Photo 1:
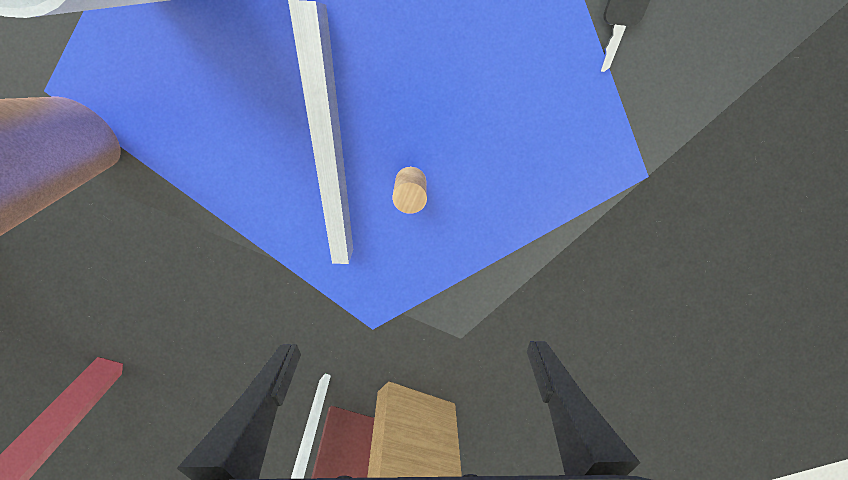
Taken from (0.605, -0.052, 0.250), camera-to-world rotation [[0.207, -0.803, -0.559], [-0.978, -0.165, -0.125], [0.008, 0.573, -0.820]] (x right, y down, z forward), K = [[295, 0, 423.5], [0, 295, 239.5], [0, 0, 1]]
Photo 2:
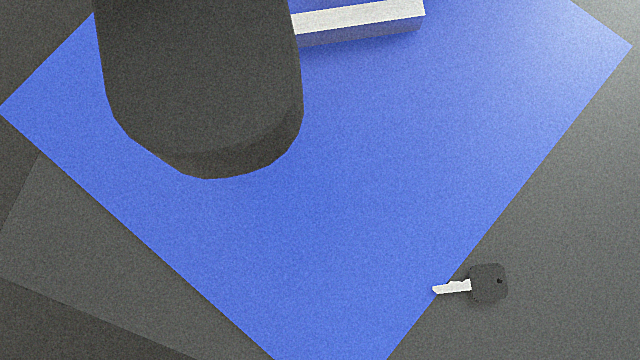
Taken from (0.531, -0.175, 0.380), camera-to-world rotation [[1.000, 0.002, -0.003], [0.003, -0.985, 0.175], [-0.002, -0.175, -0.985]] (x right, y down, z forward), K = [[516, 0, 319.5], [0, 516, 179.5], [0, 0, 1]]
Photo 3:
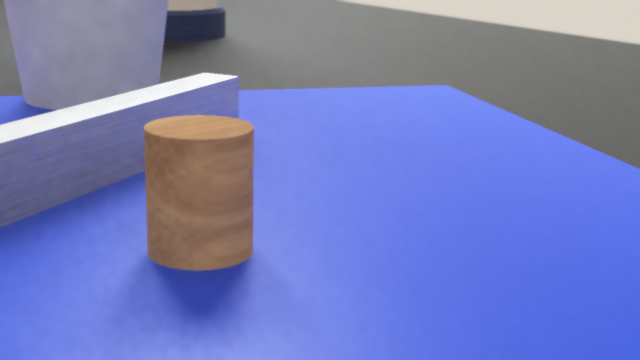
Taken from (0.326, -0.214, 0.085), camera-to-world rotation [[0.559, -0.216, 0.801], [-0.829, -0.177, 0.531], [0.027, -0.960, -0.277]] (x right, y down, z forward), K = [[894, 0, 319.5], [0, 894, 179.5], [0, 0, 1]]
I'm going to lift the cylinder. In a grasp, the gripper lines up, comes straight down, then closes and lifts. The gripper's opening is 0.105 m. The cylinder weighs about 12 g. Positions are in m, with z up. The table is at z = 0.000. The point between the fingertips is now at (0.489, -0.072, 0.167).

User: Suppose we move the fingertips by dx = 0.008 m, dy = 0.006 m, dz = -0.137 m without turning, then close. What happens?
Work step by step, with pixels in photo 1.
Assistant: Open fingertips: (348, 195) and (476, 194)
Their height above the table: 0.030 m
Way in: clear.
The fingers overlap it by 0.004 m from their tips.
Width at the pads: 0.027 m
Once gripped, the pads press on it head-on.
Weight: about 12 g
Center of mass: (410, 189), 0.001 m horizontally from the middle of where it's gripped
The pads can hold that.
Answer: It's held firmly, and lifts cleanly.

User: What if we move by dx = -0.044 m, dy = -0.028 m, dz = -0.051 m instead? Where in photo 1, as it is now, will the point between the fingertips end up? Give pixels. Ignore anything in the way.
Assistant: (442, 326)

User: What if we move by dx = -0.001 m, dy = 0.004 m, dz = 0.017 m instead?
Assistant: (403, 384)

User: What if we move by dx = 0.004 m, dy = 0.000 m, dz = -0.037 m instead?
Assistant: (416, 284)

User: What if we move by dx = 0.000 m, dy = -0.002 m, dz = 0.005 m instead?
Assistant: (417, 358)

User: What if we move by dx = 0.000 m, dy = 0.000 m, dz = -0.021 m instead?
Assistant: (414, 311)

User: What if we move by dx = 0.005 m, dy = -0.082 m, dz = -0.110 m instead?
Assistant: (519, 234)

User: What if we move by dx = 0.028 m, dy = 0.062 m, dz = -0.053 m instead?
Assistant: (310, 214)

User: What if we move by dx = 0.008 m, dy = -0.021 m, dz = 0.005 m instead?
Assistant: (463, 351)
